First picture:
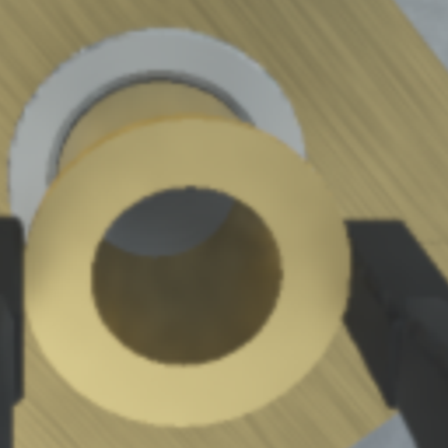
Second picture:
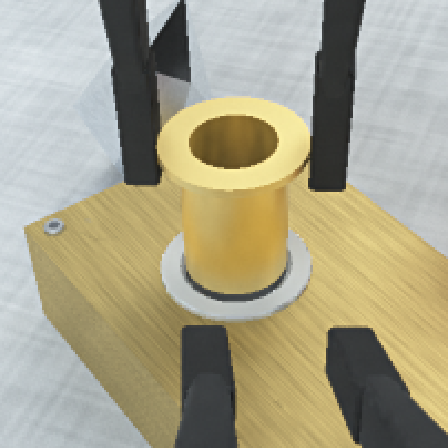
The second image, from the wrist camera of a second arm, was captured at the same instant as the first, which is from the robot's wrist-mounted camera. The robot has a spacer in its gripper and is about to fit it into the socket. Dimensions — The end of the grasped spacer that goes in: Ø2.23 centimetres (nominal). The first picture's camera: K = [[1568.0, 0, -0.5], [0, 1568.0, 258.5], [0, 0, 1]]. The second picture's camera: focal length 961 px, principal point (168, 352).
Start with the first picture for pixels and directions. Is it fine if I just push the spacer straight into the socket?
Yes. It's lined up and straight, so slide it straight in.
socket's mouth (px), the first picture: (156, 178)
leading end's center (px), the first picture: (157, 181)
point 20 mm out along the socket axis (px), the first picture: (174, 237)
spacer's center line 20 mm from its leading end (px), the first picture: (175, 239)
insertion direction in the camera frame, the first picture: [0.01, -0.34, 0.94]
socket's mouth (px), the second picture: (235, 262)
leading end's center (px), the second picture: (235, 258)
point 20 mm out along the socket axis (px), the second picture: (234, 190)
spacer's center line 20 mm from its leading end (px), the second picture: (234, 185)
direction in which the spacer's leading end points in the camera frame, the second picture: [0.07, 0.67, 0.74]
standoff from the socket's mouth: 1 mm
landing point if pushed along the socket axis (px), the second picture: (235, 262)
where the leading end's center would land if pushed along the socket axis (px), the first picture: (156, 177)
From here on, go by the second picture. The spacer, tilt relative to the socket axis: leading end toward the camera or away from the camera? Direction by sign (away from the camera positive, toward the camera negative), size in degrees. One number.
0.2
